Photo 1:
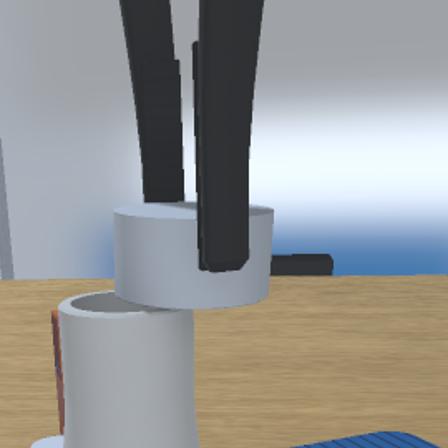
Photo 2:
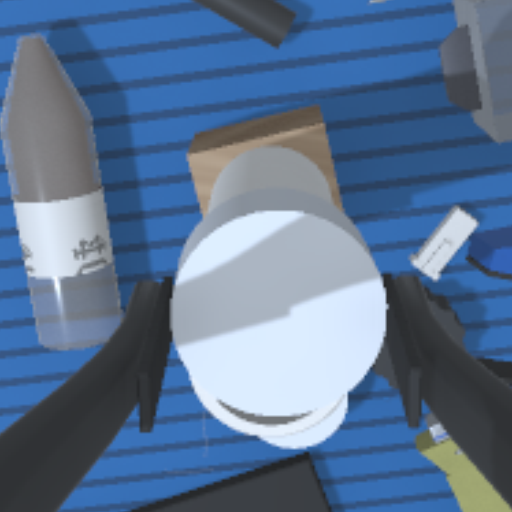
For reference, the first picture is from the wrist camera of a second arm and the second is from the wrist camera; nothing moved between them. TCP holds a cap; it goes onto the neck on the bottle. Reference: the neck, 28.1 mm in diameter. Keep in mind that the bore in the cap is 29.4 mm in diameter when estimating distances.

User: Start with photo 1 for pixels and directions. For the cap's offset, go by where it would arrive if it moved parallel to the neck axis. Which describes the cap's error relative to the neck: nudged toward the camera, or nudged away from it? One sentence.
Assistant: It's nudged away from the camera.
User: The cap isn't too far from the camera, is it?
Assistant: Yes, it is.
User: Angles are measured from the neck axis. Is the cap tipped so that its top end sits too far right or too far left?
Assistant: right
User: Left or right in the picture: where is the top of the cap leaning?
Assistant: Right
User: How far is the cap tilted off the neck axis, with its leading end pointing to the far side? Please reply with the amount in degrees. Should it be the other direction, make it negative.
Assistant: 1
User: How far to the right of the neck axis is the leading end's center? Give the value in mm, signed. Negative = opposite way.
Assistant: 13.6
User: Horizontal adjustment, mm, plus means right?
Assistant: -13.6 mm
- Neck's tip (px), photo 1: (125, 301)
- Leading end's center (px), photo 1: (191, 293)
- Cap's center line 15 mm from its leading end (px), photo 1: (192, 218)
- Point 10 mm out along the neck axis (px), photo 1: (123, 251)
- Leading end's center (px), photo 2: (275, 284)
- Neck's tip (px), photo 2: (271, 362)
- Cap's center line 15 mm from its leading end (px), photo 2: (278, 313)
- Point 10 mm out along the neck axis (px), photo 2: (271, 386)
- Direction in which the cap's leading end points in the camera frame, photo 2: [-0.03, -0.31, 0.95]
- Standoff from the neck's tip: 0.7 mm
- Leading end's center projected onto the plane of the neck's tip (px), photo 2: (275, 283)
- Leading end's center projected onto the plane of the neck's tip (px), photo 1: (191, 296)
